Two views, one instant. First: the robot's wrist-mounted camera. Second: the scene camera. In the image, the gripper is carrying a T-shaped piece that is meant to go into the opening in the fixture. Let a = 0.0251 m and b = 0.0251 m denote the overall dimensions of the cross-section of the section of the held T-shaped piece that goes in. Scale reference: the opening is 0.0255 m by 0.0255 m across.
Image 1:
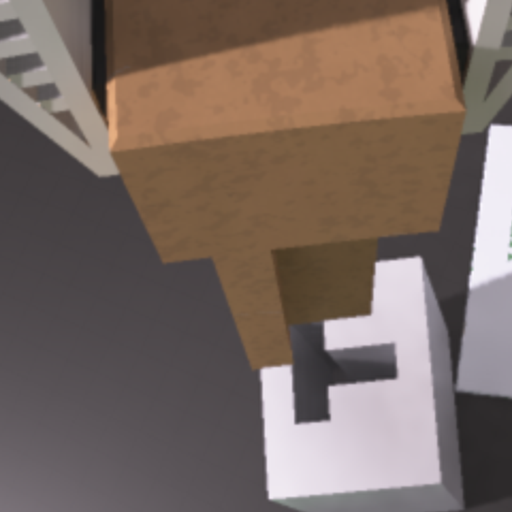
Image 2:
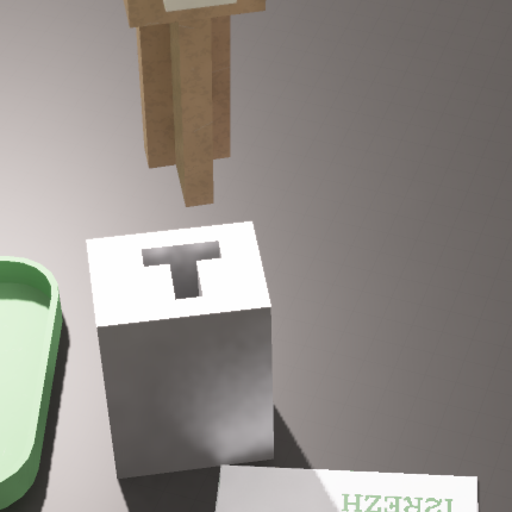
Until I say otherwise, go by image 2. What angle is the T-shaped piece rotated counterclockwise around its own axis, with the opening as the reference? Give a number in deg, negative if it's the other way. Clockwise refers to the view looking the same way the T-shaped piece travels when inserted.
+3
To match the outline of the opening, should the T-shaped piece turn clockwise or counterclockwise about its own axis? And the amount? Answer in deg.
Clockwise, 3°
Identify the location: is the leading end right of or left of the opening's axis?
Right
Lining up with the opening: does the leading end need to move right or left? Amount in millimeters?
Left, 4.5 mm
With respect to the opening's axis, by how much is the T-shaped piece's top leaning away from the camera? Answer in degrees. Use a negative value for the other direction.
-10
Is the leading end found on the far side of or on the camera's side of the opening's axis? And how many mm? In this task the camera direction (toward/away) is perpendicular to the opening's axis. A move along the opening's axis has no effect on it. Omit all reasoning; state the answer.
Far side, 0.1 mm
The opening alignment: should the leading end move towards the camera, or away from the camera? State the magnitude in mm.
Towards, 0.1 mm
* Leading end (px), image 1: [307, 302]
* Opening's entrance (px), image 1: [343, 366]
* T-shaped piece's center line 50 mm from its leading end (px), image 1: [296, 209]
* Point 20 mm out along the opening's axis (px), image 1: [326, 346]
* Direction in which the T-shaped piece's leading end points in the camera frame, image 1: [-0.03, 0.21, 0.98]
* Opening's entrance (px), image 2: [184, 271]
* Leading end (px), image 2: [192, 173]
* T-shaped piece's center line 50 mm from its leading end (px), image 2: [188, 54]
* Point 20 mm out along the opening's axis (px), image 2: [180, 223]
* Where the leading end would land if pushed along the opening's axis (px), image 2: [198, 269]
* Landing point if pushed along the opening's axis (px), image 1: [343, 348]
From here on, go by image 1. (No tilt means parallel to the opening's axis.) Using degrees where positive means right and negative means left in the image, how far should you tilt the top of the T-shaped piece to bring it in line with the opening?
-10°
